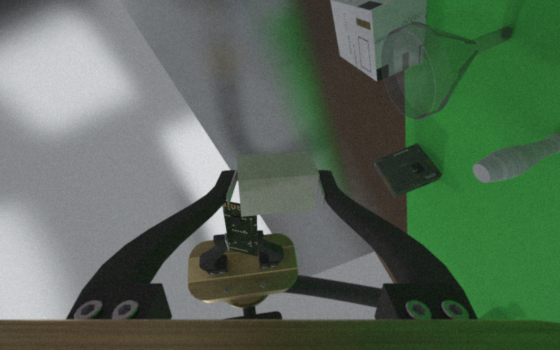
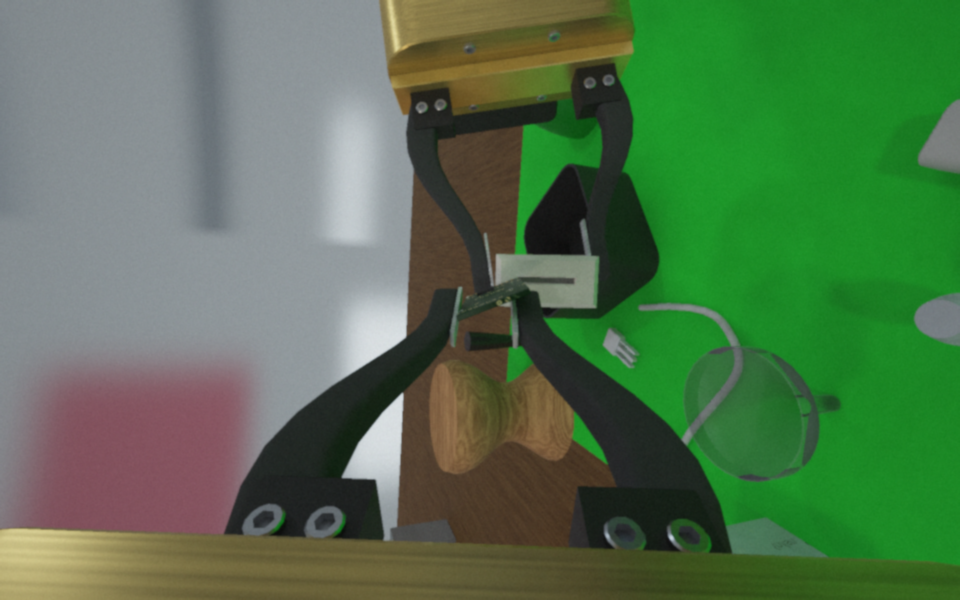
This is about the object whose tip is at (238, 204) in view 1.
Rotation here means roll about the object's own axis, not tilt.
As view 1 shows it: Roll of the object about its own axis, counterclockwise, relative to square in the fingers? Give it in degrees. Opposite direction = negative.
-22
